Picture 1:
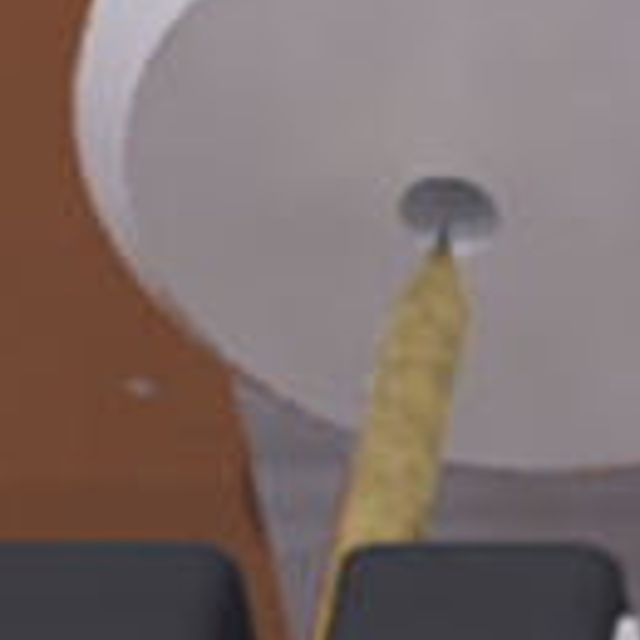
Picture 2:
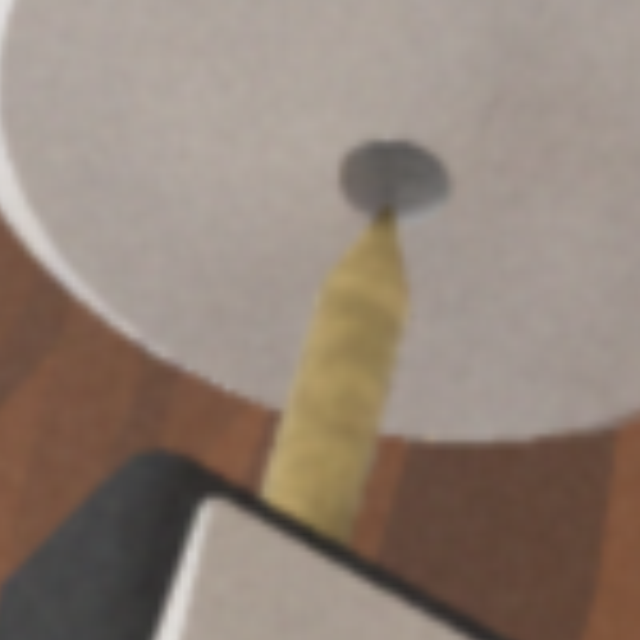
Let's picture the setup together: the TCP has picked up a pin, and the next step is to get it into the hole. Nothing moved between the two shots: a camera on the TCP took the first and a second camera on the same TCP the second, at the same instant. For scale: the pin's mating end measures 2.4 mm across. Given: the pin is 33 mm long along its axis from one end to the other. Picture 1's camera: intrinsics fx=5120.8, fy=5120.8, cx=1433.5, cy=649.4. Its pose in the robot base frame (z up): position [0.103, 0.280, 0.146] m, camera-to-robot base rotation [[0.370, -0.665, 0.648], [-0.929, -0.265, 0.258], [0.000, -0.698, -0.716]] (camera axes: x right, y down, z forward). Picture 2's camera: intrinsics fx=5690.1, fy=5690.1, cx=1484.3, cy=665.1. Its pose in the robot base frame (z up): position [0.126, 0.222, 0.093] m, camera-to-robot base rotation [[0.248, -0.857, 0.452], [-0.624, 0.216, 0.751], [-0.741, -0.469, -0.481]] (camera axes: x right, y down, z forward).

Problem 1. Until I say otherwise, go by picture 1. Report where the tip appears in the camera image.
(444, 241)
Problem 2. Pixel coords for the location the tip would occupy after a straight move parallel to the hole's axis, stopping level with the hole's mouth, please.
(450, 214)
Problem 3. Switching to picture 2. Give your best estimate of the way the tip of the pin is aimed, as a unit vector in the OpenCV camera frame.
[0.03, -0.69, 0.72]
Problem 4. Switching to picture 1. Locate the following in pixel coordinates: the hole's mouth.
(448, 214)
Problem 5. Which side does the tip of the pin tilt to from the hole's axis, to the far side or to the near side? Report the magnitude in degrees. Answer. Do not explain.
2° to the far side
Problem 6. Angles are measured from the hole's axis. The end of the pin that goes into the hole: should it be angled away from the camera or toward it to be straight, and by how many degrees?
Toward the camera, 2°
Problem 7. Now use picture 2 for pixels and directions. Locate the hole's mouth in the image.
(394, 182)
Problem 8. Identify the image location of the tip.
(388, 211)
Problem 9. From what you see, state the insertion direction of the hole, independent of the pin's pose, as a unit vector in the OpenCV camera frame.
[0.00, -0.72, 0.70]
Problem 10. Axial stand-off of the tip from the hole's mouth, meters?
0.0012 m
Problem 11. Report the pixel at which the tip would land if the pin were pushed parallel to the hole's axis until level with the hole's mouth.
(395, 181)
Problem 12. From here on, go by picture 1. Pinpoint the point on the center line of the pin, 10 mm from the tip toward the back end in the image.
(392, 472)
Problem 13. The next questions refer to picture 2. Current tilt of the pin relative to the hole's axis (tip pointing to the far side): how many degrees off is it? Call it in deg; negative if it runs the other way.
+1
